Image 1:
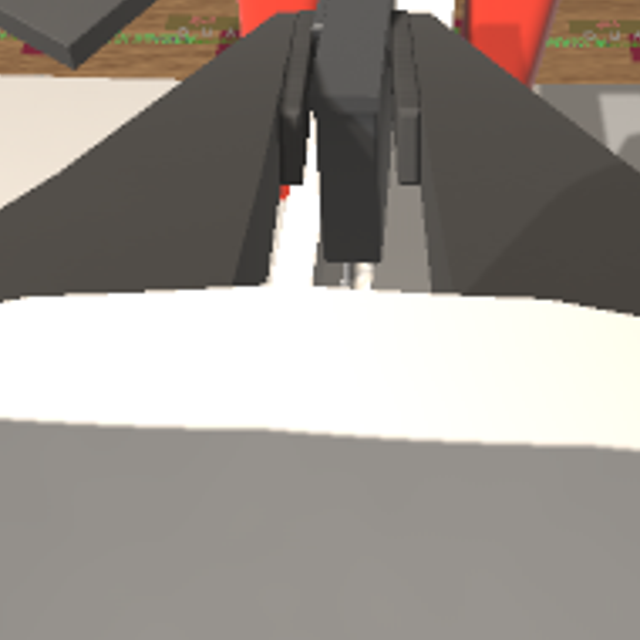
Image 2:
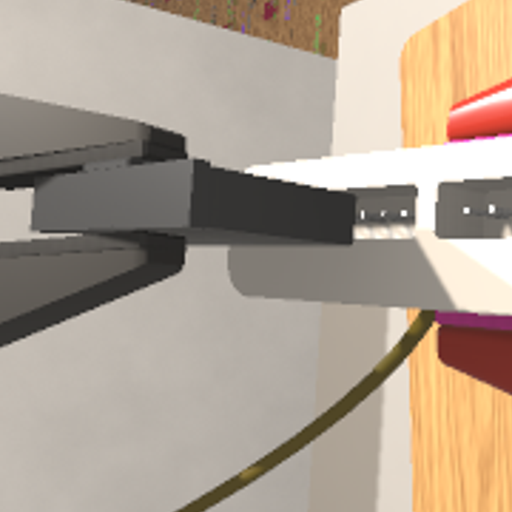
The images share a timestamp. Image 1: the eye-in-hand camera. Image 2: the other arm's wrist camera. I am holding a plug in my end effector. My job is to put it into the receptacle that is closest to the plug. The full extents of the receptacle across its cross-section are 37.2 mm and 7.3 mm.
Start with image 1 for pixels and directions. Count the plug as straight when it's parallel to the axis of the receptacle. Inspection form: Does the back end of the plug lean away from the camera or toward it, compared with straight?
The back end leans 2° away from the camera.

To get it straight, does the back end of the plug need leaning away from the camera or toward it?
Toward the camera

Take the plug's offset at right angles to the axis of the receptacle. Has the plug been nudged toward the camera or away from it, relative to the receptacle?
Toward it

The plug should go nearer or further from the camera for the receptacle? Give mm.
Further, 3.3 mm.

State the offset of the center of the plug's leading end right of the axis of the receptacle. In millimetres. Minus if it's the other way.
1.6

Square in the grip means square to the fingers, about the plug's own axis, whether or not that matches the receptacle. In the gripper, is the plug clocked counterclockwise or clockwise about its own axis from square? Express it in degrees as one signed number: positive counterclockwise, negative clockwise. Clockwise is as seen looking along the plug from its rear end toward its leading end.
-4

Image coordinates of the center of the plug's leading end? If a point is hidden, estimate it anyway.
(363, 165)

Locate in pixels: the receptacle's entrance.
(352, 194)

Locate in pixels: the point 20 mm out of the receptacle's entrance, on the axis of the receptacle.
(350, 73)

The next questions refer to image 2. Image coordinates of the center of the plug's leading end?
(267, 222)

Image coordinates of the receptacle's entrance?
(326, 214)

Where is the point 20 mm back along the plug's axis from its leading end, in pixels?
(134, 203)

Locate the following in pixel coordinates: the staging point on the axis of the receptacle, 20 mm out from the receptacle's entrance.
(203, 198)

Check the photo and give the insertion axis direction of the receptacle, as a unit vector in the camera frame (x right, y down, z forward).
[0.67, 0.06, 0.74]

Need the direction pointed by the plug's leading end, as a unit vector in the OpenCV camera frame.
[0.64, 0.09, 0.76]

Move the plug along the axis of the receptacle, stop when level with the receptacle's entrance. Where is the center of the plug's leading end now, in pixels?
(312, 227)

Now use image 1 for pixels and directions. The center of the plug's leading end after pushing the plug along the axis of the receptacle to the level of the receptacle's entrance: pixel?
(364, 211)
